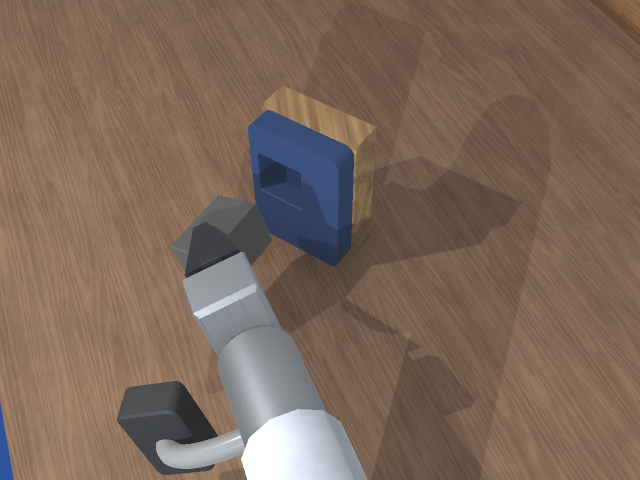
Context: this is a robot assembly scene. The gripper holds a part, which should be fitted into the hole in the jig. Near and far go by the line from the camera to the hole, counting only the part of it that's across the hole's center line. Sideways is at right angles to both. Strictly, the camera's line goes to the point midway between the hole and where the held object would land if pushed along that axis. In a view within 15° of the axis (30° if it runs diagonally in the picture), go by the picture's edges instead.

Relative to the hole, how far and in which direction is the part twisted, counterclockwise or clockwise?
It's twisted 18° counterclockwise.
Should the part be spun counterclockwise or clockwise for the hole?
Clockwise
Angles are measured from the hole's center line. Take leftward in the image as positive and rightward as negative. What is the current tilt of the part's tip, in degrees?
3°
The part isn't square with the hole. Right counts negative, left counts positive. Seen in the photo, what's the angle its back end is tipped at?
-3°
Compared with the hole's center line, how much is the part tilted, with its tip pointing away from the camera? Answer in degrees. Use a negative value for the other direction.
-1
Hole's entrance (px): (279, 181)
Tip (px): (246, 216)
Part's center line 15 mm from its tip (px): (234, 230)
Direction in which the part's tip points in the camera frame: [0.54, -0.68, 0.50]
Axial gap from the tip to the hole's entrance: 43 mm
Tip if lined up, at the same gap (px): (245, 216)
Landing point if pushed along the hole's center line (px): (280, 182)
